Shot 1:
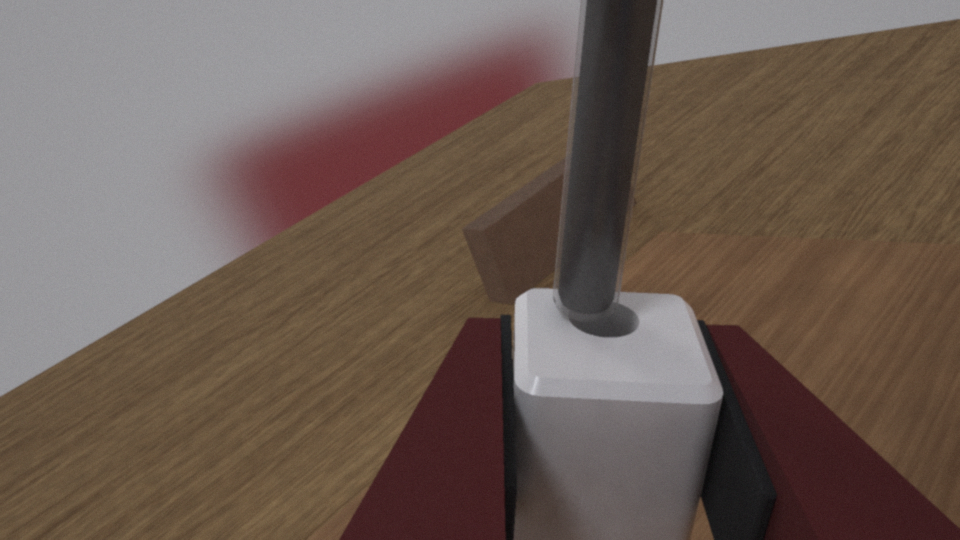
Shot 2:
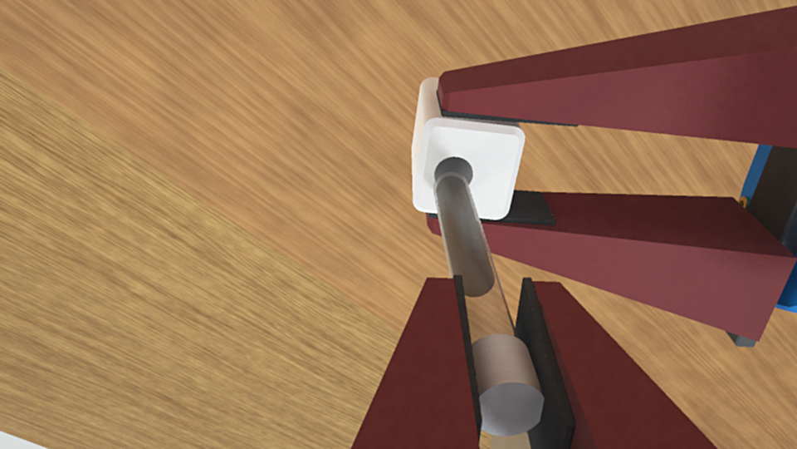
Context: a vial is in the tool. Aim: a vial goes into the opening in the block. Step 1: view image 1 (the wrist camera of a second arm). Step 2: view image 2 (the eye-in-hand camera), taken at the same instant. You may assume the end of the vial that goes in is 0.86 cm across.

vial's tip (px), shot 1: (584, 305)
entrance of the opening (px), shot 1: (603, 318)
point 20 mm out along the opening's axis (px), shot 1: (620, 175)
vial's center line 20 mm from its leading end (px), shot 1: (601, 163)
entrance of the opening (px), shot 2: (453, 174)
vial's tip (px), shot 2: (450, 186)
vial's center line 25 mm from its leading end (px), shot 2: (464, 240)
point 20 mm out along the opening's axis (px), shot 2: (460, 214)
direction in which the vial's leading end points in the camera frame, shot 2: [-0.04, -0.49, 0.87]
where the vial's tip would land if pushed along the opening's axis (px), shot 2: (449, 184)
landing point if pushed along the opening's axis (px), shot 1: (583, 315)
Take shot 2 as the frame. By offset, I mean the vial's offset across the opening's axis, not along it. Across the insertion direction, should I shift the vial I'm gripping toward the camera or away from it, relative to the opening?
I should shift it toward the camera.
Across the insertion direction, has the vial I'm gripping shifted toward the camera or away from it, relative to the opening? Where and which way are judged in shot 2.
It has shifted away from the camera.
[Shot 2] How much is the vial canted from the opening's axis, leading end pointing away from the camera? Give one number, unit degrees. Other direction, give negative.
-1
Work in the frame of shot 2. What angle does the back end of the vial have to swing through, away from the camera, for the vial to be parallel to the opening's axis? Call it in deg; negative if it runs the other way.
-1
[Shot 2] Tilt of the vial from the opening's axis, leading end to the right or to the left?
left
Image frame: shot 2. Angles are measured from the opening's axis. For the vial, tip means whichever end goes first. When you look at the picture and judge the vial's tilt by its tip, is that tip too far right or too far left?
The tip is too far left.
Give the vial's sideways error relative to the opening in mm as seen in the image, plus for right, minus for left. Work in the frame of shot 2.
-1 mm
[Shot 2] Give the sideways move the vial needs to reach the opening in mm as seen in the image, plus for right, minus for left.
+1 mm
